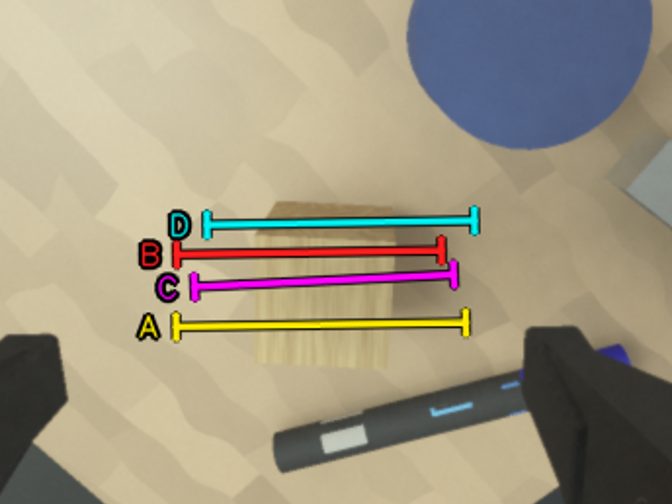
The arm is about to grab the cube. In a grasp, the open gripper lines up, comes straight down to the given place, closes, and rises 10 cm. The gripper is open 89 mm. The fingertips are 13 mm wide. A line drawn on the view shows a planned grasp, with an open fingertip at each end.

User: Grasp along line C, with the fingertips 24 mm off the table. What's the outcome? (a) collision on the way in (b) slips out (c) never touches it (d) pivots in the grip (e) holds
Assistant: e
